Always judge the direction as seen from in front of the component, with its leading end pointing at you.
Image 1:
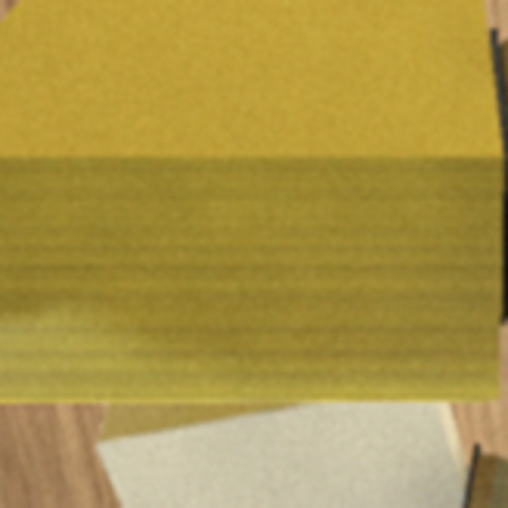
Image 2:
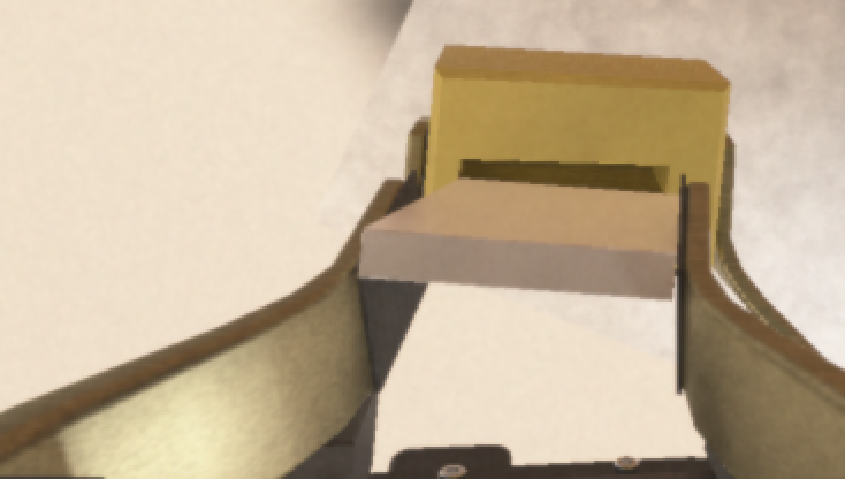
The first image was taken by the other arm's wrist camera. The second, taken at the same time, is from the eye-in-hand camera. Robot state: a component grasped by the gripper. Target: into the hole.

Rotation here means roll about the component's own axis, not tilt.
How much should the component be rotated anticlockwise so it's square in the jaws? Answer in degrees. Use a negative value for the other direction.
-4
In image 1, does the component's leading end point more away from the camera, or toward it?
toward
